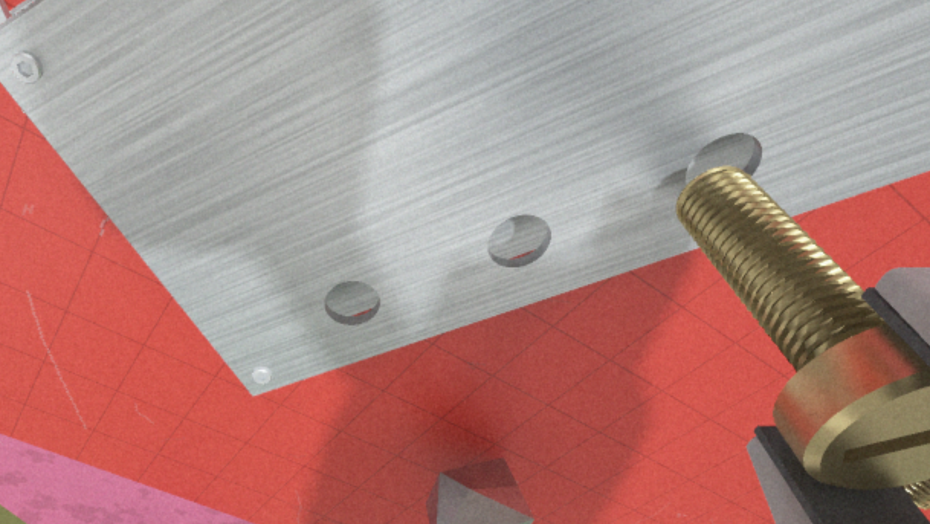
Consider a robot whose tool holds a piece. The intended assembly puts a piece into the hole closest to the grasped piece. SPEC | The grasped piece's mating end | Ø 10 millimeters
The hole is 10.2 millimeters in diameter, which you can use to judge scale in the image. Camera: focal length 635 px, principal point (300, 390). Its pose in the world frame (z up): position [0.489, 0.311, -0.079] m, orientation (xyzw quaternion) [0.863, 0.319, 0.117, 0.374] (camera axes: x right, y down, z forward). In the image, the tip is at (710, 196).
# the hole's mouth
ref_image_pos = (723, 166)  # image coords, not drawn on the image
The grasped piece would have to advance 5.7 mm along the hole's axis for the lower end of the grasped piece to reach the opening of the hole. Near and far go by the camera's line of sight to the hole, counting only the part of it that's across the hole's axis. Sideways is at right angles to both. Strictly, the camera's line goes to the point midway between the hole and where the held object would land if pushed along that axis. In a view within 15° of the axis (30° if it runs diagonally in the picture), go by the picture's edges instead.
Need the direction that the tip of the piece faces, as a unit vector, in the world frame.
[-0.03, -0.02, -1.00]
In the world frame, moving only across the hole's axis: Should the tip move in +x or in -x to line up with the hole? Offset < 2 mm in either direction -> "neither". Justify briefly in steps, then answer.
Move right ≈ 3.4 mm, along [-0.02, 1.00, 0.00]
Move away from the camera ≈ 1.6 mm, along [1.00, 0.02, 0.00]
x: 3.4 × -0.02 + 1.6 × 1.0 = 1.5 mm
Final answer: neither
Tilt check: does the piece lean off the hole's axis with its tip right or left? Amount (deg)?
Left, 1°
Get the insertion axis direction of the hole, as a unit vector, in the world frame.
[0.00, 0.00, -1.00]
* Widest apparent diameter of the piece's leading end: 80 px
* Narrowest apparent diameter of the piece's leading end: 49 px
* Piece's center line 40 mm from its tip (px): (886, 396)
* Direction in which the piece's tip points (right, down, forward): [0.00, -0.72, 0.69]
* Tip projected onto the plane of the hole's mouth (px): (695, 177)
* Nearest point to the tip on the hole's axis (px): (740, 185)
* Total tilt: 2°
